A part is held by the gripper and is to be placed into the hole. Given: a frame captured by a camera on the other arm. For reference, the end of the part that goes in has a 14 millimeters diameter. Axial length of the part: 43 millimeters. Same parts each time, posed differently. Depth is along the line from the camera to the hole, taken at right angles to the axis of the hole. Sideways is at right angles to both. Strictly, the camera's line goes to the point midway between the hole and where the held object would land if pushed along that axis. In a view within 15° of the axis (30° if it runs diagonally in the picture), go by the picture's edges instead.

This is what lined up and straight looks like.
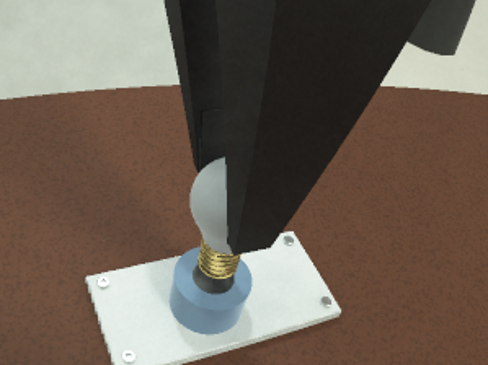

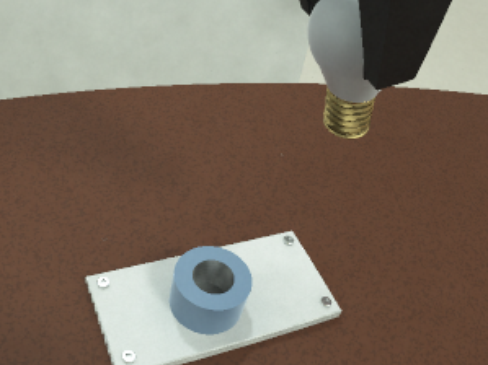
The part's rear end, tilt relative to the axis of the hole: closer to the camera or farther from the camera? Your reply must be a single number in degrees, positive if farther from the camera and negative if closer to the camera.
-10
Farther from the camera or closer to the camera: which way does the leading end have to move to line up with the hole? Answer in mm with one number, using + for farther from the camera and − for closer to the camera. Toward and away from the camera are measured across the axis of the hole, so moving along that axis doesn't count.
-21

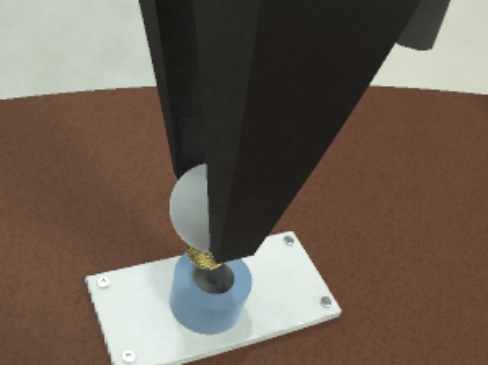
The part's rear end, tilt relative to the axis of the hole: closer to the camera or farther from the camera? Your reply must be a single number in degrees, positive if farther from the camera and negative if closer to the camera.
-15
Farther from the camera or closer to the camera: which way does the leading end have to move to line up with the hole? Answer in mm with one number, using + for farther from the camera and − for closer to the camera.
-4

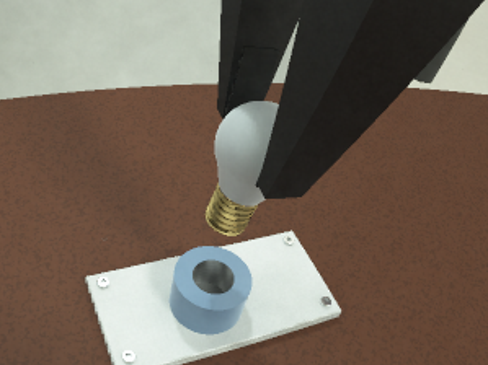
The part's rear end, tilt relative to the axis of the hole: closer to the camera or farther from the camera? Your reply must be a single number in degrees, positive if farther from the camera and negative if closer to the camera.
4
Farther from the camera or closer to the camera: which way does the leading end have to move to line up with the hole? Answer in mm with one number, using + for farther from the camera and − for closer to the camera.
-3

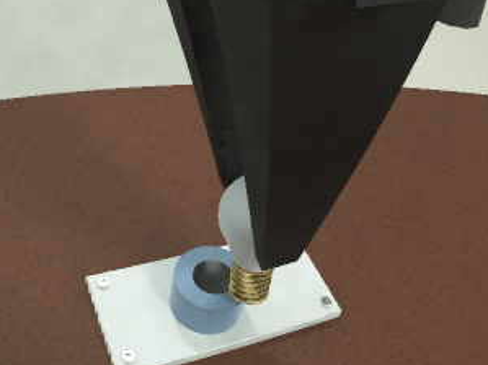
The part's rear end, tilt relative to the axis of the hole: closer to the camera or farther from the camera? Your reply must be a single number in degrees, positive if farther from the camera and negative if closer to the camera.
13
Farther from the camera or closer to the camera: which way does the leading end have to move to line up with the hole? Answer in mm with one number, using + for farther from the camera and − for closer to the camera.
5
